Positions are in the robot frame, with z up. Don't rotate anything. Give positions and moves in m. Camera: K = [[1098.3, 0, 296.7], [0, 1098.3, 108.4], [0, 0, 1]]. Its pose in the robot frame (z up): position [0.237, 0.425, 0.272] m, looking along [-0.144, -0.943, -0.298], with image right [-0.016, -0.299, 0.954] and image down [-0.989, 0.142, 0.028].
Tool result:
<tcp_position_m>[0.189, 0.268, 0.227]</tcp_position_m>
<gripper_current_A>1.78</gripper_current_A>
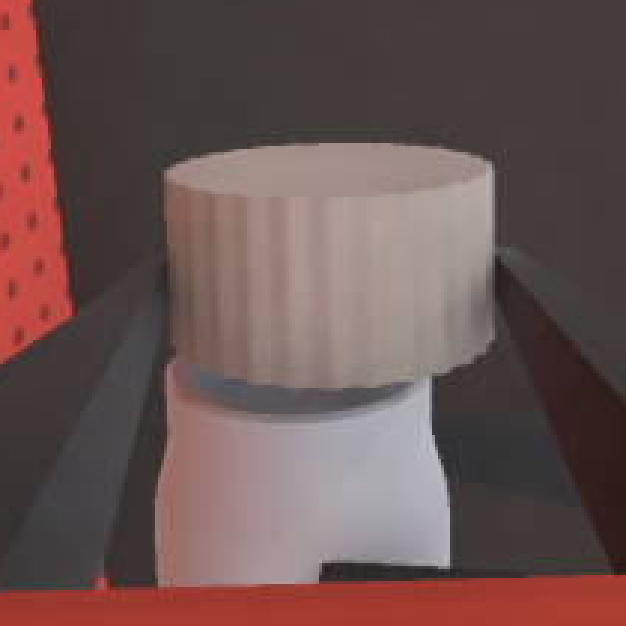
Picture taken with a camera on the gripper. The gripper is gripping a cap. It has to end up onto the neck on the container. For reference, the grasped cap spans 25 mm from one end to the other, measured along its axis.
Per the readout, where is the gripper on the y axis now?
0.268

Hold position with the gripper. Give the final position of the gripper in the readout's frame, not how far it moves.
[0.189, 0.268, 0.227]
